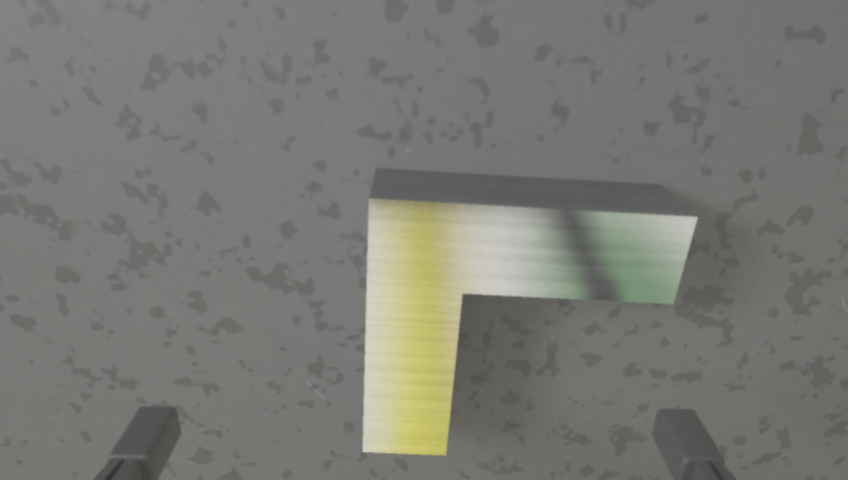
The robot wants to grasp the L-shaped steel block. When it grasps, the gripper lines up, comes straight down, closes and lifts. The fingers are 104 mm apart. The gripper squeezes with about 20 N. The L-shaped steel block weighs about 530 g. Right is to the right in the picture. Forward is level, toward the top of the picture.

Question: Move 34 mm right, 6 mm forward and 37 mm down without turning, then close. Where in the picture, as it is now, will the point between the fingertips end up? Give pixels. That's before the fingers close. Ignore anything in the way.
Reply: [541, 310]

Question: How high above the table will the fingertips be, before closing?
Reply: 11 mm

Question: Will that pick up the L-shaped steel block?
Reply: Yes.
